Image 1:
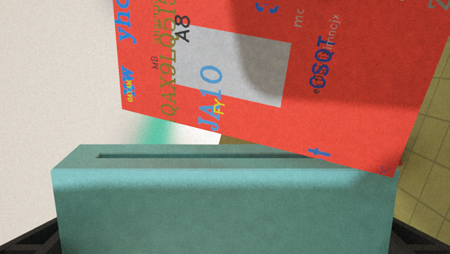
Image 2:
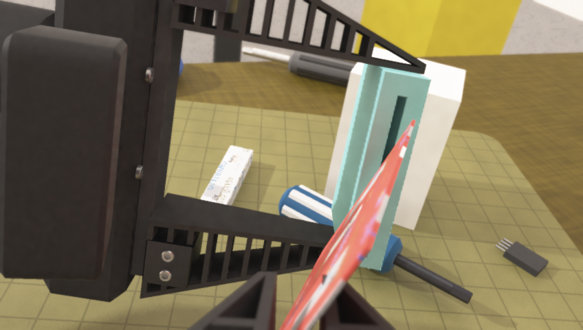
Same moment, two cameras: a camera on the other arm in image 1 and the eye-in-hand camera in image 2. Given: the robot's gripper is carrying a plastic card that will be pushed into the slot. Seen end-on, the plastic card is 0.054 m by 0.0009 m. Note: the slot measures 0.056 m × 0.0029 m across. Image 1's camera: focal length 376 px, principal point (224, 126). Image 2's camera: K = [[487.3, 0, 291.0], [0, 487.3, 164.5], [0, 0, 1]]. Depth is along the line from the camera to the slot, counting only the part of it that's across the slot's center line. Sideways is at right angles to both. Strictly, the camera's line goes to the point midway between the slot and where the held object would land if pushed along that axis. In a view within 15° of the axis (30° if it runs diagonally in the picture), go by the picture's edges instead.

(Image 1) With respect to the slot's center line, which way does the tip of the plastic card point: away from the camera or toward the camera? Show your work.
If it were straight, the plastic card would be seen about 71° from end-on
It's seen about 56° from end-on
Its rear end leans 71 - 56 = 15° toward the camera, so its tip points away from the camera
=> away
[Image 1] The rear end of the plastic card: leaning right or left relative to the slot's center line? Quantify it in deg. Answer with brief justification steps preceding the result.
Tip at (245, 139)
20 mm back along its center line: (257, 39)
If it were straight, that would be at (247, 33)
The difference has a component of 9.5 px right
At about 5.85 px/mm, that's 9.5 / 5.85 = 1.6 mm
Its rear end leans asin(1.6 / 20) = 5° that way, so its tip points left
=> right, 5°
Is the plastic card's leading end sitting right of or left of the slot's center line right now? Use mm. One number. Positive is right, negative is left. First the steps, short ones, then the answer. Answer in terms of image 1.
Tip at (245, 139), slot at (232, 155)
Gap along the axis ≈ 5.2 mm
Pushed straight in, it lands at (244, 164)
Its miss has a component of 12.7 px right
Scale that way ≈ 4.92 px/mm
Offset = 12.7 / 4.92 = 2.6 mm
=> 2.6
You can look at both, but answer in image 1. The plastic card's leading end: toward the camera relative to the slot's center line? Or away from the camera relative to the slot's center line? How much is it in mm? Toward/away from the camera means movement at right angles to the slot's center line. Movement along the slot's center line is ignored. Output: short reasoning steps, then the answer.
Image 1: tip at (245, 139), slot at (232, 155)
Image 2: tip at (366, 190), slot at (381, 180)
Let g be the gap along the axis, d the offset away from image 1's camera, and s the offset to the right in image 1
s ≈ 2.6 mm
In image 1 it looks 3.0 mm out along the axis: 0.93 g + 0.36 d - 0.01 s = 3.0
In image 2 it looks -5.5 mm across the axis (right is positive): 0.77 d - 0.64 s = -5.5
Solving: g = 5.2 mm, d = -5.0 mm
=> toward, 5.0 mm
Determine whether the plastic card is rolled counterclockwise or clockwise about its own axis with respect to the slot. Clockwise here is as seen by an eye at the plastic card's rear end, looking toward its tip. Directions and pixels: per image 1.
clockwise
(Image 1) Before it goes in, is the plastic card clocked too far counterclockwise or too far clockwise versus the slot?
clockwise
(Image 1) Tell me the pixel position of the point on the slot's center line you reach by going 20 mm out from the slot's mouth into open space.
(232, 59)
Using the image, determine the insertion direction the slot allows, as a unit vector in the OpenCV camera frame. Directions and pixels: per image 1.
[0.00, 0.96, 0.29]
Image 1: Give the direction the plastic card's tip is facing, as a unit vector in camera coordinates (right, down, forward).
[-0.07, 0.85, 0.53]
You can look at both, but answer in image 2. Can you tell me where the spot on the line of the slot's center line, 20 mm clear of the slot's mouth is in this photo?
(391, 202)
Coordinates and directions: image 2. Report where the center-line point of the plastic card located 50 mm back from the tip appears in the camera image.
(329, 263)
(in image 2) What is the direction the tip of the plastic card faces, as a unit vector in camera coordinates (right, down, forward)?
[0.30, -0.28, 0.91]
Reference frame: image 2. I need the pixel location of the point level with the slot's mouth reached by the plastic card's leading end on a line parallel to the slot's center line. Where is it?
(364, 184)
